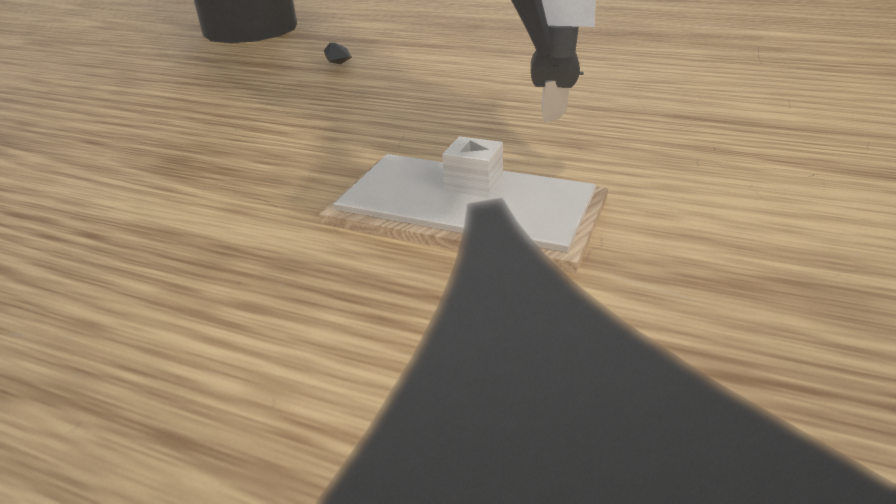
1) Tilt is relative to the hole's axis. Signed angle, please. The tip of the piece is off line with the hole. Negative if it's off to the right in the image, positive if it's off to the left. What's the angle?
3°

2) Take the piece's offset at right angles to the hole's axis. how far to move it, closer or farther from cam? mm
closer, 10.6 mm

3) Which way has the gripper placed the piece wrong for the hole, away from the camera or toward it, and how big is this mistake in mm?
Away from the camera, 10.6 mm.

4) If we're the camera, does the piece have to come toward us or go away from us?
toward us

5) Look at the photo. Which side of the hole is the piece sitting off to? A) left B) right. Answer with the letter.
B

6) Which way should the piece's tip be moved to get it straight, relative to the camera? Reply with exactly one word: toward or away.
toward

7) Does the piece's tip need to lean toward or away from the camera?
It needs to lean toward the camera.

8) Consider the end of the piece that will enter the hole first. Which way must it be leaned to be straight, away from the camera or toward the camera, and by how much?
Toward the camera, 2°

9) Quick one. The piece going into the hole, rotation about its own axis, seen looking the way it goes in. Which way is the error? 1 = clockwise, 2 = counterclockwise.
2
